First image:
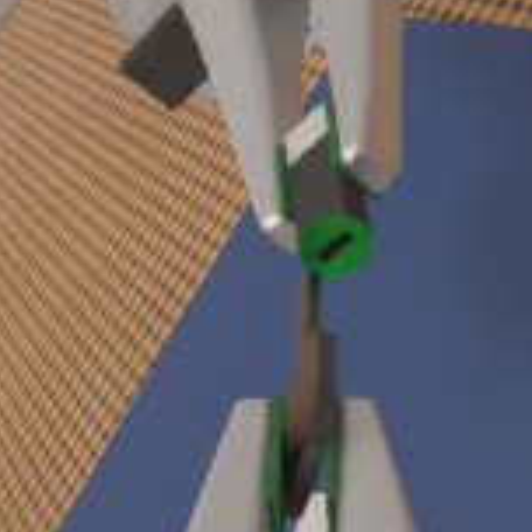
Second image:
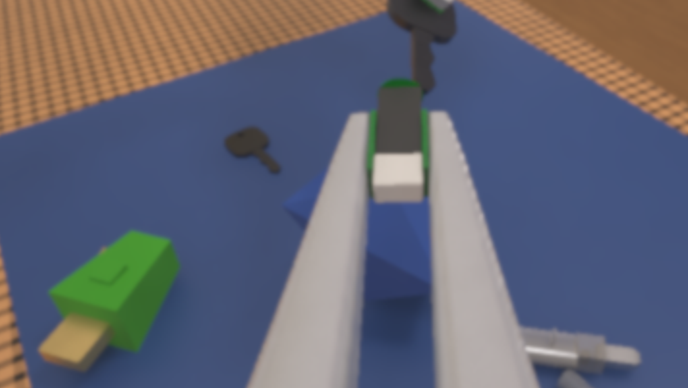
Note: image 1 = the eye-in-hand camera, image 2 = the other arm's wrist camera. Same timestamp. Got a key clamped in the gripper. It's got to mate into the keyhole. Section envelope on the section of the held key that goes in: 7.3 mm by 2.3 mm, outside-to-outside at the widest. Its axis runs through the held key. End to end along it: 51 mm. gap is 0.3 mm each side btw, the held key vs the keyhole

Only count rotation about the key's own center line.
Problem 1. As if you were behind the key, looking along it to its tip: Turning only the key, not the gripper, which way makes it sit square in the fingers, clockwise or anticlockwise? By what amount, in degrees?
17 deg anticlockwise

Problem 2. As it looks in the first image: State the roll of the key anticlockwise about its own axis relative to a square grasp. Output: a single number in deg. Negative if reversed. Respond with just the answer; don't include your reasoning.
-17
